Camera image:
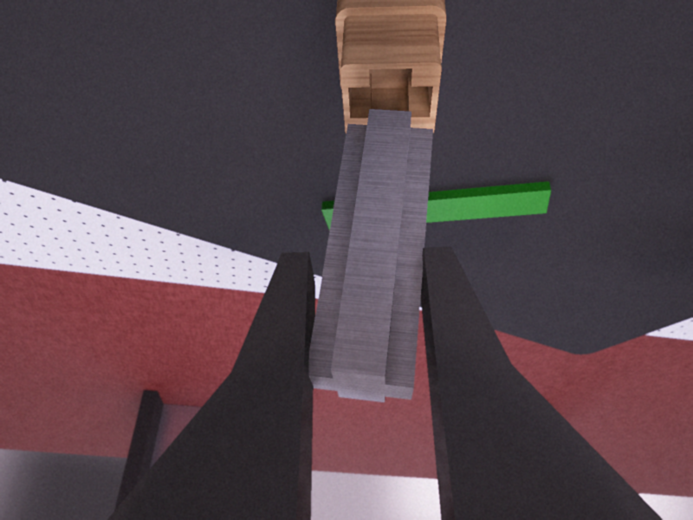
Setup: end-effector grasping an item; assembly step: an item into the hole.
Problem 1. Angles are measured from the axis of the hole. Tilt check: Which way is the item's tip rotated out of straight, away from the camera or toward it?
The tip is rotated 4° toward the camera.
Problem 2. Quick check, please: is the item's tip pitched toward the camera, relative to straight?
Yes
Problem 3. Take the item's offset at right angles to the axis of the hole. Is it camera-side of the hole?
No.
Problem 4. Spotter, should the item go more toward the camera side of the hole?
Yes
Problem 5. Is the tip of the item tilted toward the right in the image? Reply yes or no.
yes
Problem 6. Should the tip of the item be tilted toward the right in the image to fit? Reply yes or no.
no
